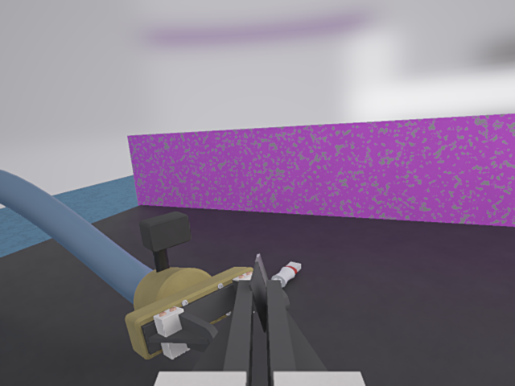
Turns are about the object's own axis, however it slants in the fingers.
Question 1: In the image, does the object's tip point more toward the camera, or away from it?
away
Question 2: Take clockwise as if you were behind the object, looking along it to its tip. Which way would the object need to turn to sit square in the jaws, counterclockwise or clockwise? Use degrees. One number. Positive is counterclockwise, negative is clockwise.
-18
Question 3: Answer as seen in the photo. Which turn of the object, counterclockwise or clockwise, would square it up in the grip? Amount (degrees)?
18 degrees clockwise
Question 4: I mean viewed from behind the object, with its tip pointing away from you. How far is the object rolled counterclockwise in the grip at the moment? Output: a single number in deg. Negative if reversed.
+18
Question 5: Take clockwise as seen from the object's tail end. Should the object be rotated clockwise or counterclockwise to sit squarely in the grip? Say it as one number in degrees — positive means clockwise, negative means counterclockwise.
+18
